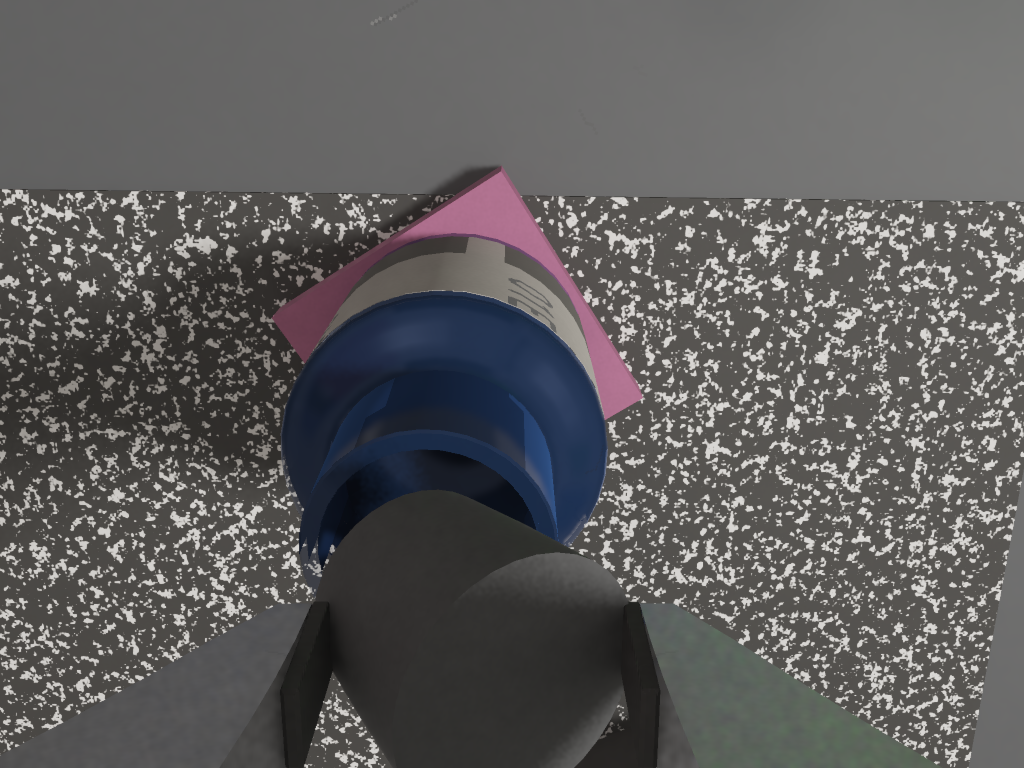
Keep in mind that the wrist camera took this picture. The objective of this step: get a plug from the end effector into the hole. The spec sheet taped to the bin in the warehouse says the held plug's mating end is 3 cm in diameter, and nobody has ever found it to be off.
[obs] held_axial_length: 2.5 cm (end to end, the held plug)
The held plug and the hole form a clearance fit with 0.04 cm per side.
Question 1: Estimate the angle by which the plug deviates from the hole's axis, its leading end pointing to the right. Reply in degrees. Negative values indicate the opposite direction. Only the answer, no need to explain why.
-33
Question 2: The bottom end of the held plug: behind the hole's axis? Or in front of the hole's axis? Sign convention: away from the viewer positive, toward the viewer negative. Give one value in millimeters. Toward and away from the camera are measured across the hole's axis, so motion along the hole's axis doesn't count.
-0.2
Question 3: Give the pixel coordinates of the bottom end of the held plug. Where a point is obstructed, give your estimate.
[414, 590]
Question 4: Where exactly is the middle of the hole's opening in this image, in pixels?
[428, 551]
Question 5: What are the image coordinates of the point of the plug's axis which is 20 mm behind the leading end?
[498, 667]
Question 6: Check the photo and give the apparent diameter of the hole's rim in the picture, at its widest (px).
221 px
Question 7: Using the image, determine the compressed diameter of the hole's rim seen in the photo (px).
196 px
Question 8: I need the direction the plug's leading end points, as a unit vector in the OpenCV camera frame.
[-0.55, -0.26, 0.79]
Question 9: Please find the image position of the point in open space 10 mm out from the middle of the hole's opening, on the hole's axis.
[422, 588]
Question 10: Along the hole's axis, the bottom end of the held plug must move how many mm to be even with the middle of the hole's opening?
11.1 mm
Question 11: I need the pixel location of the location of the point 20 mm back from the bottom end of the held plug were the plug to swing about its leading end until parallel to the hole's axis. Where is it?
[397, 685]
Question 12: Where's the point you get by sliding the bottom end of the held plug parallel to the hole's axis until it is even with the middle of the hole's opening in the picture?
[421, 549]
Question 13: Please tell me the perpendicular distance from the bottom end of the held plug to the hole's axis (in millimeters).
1.1 mm
